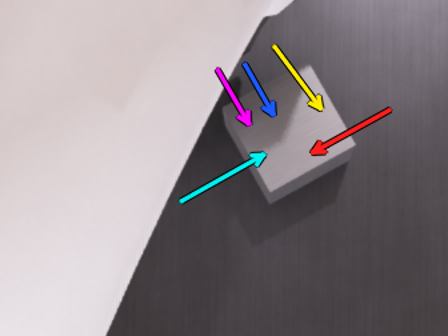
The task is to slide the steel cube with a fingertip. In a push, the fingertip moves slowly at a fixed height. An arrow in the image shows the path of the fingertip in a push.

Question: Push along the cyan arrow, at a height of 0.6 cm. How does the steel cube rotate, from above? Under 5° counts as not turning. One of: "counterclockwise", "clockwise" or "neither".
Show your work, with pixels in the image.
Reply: The push goes from (181, 201) to (263, 154).
In the image, it goes mostly right.
The center of mass is at (288, 135). Projected to the push's height, it's at (287, 141).
The push's line passes through the center of mass.
Pushing right, through the center of mass, slides it with almost no turn.
Answer: neither
